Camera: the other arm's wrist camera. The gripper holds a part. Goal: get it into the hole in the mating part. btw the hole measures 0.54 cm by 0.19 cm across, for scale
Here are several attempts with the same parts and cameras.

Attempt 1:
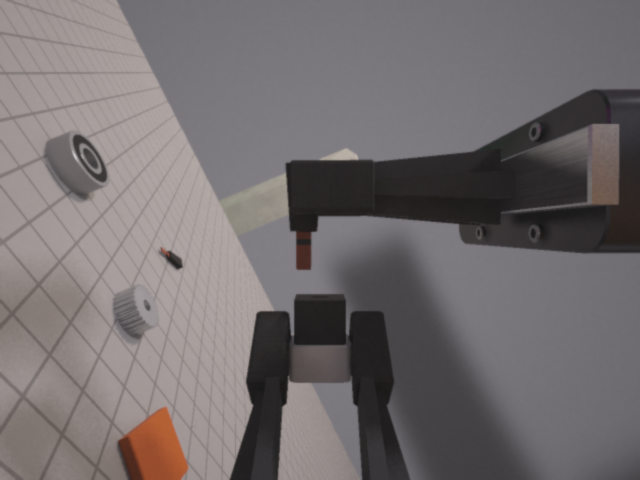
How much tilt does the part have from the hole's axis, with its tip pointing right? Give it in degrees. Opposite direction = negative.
0
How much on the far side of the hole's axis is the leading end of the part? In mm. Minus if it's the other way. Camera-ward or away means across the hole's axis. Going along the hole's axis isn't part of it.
1.2
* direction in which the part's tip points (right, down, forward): [-0.01, 0.99, 0.14]

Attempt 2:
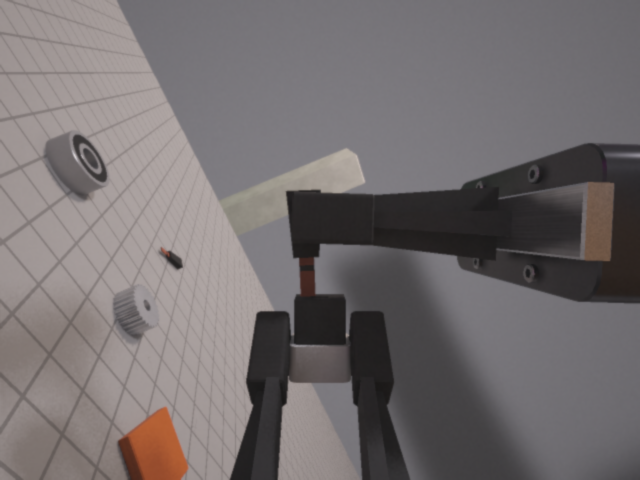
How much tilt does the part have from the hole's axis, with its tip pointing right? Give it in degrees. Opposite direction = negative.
2
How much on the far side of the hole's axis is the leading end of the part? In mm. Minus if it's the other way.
0.5
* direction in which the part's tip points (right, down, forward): [0.04, 1.00, 0.05]

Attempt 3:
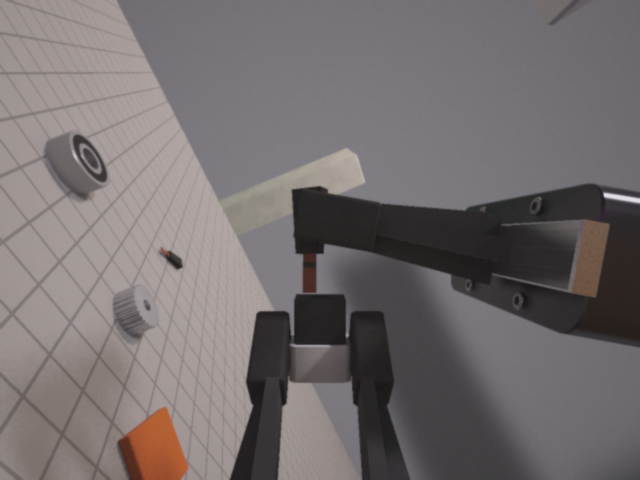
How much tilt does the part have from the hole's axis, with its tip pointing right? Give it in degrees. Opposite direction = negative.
0
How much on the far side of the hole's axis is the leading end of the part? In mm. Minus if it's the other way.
0.1
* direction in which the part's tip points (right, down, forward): [0.00, 1.00, -0.09]

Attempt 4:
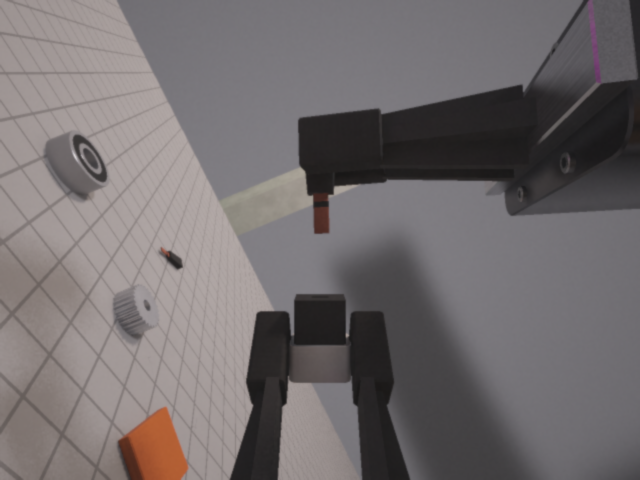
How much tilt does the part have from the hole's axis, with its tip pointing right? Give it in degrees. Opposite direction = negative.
2
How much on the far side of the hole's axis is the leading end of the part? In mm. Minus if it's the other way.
-3.3
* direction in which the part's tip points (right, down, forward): [0.03, 0.99, -0.10]
